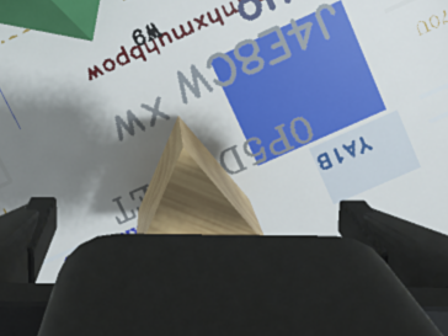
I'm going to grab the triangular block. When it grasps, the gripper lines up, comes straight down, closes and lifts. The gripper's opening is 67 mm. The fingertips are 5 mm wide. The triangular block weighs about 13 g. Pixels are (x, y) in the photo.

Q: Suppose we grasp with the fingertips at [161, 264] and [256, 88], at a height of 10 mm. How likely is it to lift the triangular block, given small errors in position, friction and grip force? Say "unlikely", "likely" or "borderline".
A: borderline
